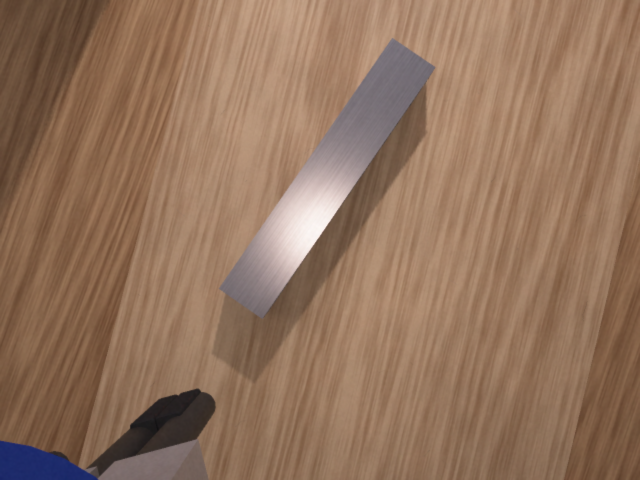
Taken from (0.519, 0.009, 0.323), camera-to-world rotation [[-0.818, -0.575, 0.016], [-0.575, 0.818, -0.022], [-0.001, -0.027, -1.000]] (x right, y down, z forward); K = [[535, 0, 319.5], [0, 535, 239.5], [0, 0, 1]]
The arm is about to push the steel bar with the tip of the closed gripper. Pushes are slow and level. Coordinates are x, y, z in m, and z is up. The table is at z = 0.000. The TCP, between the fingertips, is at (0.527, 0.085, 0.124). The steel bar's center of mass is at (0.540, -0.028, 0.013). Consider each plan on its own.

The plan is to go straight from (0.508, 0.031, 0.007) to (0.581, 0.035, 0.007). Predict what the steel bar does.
It slides, and turns clockwise by about 35° (seen from above).

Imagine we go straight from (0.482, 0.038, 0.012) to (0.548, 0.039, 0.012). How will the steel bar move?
It slides, and turns clockwise by about 15° (seen from above).
